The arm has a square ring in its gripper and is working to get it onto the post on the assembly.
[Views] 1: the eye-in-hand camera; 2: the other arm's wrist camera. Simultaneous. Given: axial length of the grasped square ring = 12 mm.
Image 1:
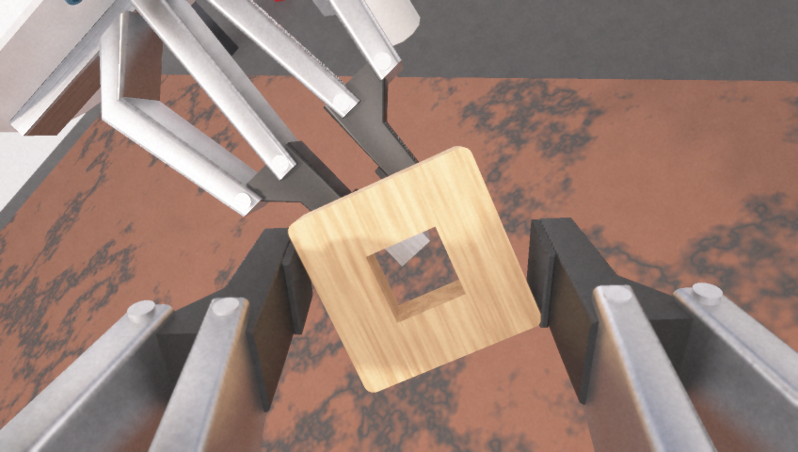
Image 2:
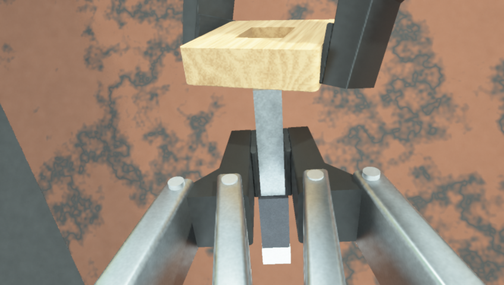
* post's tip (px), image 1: [402, 240]
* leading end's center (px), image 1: [415, 261]
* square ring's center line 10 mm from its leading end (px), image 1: [415, 273]
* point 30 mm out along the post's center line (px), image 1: [399, 272]
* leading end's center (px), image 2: [267, 66]
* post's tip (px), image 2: [266, 84]
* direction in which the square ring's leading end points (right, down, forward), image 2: [0.07, 0.87, 0.49]
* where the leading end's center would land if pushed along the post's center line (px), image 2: [268, 79]
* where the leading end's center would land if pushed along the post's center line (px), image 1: [415, 257]

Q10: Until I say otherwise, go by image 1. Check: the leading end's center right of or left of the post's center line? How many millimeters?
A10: right, 3.2 mm

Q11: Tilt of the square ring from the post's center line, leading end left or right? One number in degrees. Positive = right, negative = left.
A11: 0.0

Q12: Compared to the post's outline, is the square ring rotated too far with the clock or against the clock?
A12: with

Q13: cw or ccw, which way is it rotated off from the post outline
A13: cw

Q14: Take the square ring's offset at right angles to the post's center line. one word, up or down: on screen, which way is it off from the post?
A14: down

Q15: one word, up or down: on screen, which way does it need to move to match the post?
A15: up

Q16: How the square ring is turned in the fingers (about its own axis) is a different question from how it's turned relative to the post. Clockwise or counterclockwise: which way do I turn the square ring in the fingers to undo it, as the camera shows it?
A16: clockwise

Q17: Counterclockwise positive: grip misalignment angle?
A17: +22.1°

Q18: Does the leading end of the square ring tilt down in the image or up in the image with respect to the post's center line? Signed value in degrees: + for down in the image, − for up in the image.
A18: -0.1

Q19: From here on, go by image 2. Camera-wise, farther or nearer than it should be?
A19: Farther

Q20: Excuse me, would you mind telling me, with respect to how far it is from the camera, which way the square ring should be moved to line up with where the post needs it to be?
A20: Nearer the camera
